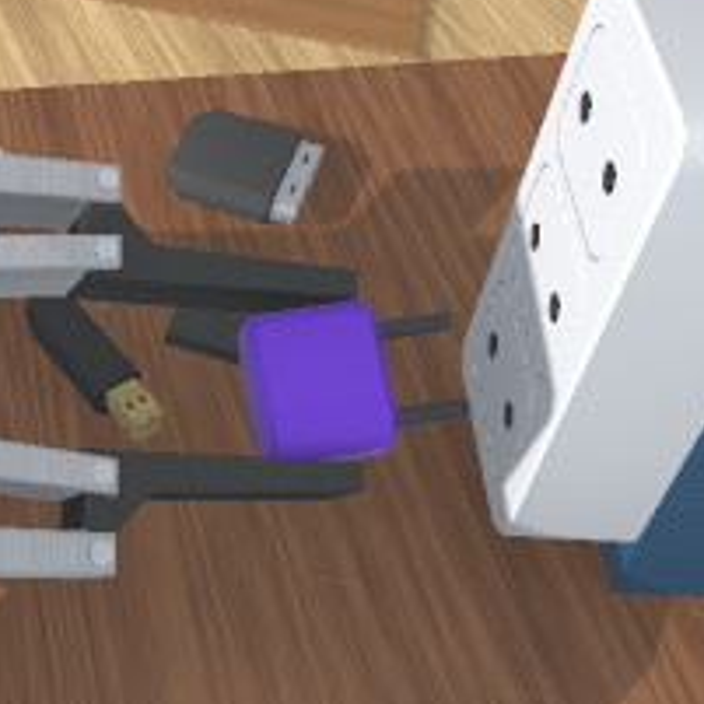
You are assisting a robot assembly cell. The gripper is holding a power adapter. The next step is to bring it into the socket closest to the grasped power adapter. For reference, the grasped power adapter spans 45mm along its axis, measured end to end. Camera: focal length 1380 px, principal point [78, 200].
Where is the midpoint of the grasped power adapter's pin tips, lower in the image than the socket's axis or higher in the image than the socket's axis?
higher
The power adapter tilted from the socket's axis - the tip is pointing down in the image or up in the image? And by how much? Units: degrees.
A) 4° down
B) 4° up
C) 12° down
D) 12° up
D
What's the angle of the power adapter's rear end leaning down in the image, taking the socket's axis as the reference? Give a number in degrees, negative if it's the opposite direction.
+12
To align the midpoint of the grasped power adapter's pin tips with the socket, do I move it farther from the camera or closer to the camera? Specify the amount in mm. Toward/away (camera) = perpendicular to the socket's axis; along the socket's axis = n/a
Hard to tell from this view: somewhere between 7.0 mm closer and 4.0 mm farther. A closer look or another angle would help.
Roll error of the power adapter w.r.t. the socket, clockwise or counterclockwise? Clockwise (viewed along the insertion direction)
clockwise
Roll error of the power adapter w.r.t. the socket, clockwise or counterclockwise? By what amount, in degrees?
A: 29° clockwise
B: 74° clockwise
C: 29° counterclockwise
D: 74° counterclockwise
A
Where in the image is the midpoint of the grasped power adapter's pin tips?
[458, 363]
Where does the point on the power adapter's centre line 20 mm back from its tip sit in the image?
[367, 377]
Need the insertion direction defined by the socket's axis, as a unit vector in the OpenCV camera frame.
[1.00, 0.06, 0.00]
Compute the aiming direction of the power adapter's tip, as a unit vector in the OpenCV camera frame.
[0.99, -0.14, 0.05]
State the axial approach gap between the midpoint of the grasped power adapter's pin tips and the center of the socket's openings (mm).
8.4
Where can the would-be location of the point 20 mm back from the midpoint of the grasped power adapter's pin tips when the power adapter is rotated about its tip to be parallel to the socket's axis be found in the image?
[365, 357]
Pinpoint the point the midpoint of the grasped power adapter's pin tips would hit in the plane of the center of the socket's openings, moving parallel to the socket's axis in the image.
[497, 365]
